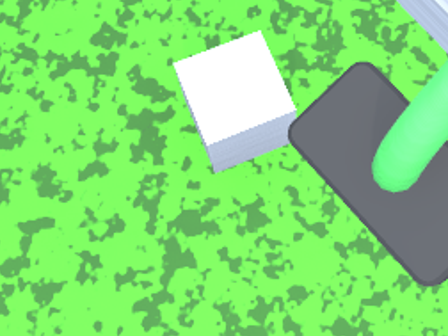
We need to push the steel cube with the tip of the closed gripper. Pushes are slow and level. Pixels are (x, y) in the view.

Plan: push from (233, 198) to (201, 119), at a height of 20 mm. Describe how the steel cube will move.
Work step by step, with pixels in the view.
In the view, it goes mostly up.
The center of mass is at (237, 103).
The push's line passes left of the center of mass.
Pushing up, left of the center of mass, turns it clockwise.
Answer: It slides, and turns clockwise by about 55° (seen from above).
